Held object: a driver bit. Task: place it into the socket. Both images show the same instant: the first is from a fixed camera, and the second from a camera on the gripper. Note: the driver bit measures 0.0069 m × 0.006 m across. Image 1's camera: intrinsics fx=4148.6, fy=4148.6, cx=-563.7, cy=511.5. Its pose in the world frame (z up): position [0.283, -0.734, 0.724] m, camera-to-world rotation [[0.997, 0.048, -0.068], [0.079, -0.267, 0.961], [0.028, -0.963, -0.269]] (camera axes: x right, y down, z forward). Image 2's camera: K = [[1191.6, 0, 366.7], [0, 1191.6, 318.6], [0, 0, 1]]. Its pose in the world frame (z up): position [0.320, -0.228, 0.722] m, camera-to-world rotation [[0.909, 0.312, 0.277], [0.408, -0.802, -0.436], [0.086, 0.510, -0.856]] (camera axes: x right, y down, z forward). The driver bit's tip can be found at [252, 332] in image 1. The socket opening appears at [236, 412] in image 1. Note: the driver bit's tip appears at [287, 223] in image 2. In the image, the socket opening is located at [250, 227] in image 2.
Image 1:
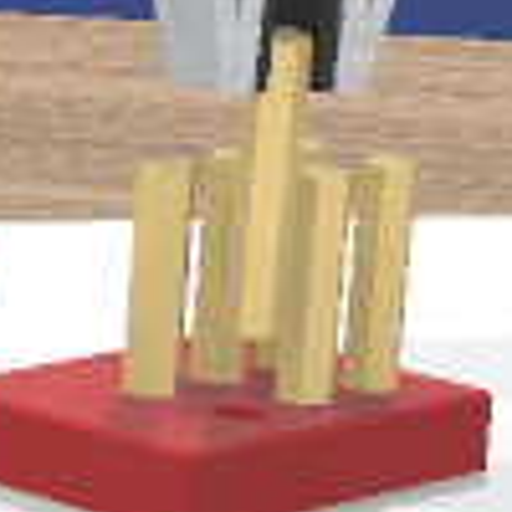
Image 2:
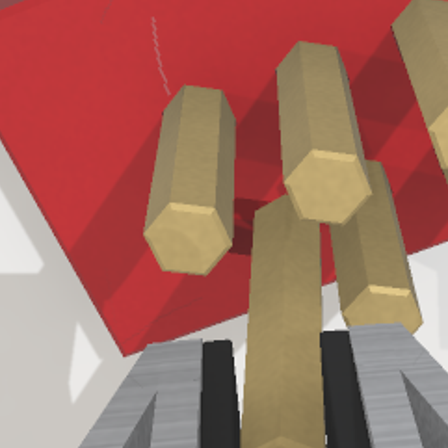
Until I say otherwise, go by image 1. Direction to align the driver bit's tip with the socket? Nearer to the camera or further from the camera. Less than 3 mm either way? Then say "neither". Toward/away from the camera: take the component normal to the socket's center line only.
nearer
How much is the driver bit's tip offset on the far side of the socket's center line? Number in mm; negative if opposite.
5.5
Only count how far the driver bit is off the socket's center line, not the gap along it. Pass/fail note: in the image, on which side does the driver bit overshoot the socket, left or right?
Right
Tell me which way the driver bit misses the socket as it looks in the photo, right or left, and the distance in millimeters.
Right, 1.0 millimeters
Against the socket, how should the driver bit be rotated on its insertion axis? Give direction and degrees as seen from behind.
Anticlockwise 18°
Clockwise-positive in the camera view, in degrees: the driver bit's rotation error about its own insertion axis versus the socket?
18°
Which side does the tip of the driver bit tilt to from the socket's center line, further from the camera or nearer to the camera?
further
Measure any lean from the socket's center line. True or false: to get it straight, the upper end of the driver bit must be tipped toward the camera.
False
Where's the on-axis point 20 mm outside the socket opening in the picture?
[251, 237]
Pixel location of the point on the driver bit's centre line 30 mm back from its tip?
[277, 74]
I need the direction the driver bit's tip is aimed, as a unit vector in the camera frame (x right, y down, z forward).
[-0.02, 0.93, 0.36]
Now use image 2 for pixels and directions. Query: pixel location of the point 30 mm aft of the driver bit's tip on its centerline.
[284, 434]
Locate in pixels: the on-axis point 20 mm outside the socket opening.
[250, 329]
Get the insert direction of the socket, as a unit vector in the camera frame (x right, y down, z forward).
[-0.09, -0.51, 0.86]
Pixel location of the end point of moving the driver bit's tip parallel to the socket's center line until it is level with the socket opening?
[285, 188]
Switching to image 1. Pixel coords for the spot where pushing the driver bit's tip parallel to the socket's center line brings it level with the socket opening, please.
[246, 401]
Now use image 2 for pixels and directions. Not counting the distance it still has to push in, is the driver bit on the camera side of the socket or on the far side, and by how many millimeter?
On the camera side, 4.3 mm.
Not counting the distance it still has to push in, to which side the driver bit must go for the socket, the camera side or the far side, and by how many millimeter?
To the far side, 4.3 mm.
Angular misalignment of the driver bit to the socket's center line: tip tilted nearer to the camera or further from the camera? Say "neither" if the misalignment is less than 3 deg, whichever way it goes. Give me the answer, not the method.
nearer
